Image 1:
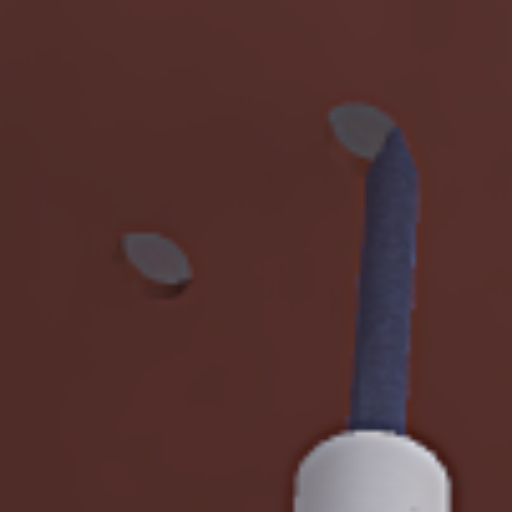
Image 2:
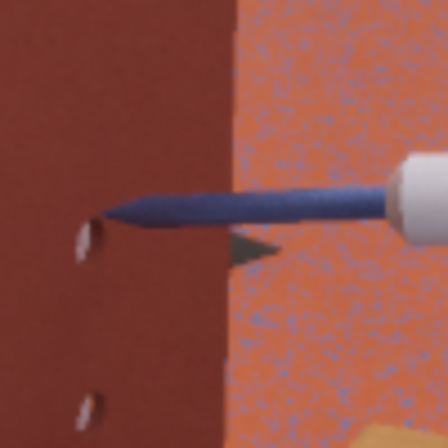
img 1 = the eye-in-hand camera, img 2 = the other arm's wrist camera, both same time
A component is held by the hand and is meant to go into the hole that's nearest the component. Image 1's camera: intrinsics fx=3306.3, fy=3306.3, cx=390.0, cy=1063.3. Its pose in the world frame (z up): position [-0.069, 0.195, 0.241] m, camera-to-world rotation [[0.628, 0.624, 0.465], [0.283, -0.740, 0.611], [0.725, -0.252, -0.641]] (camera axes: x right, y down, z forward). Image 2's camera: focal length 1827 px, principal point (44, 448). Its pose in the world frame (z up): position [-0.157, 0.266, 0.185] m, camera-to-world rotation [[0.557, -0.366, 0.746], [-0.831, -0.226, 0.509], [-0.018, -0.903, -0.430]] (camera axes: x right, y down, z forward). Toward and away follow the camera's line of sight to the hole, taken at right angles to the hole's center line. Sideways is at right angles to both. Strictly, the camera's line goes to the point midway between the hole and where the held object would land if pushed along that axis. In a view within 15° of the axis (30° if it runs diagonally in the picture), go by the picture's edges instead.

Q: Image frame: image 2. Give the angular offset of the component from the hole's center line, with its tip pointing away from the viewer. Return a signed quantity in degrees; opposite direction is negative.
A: -8

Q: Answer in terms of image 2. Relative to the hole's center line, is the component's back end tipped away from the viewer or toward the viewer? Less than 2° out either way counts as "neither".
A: away

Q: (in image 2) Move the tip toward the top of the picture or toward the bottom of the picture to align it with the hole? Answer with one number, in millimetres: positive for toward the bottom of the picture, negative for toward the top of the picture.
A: 3.0

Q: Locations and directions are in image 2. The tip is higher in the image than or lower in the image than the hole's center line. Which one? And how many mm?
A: higher, 3.0 mm

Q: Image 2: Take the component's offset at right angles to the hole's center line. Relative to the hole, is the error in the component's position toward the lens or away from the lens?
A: Toward the lens

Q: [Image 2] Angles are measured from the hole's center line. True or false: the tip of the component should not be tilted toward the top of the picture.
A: False

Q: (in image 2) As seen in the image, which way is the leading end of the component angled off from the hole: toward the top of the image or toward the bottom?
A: bottom
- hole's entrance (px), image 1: (362, 140)
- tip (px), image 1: (395, 128)
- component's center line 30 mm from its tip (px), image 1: (373, 479)
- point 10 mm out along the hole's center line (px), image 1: (313, 237)
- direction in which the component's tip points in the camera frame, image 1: [0.04, -0.80, 0.59]
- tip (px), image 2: (100, 214)
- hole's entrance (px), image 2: (91, 243)
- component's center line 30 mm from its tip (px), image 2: (404, 201)
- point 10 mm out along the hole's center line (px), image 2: (178, 260)
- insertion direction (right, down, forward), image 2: [-0.83, -0.23, 0.51]
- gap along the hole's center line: 1.1 mm
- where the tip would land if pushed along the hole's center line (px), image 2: (91, 212)
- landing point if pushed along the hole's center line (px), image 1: (400, 118)

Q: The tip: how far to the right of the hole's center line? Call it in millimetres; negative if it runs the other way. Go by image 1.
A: 1.5

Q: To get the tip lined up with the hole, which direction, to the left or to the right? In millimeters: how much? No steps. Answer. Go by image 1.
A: left, 1.5 mm

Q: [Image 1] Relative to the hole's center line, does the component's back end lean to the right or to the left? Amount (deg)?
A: right, 14°
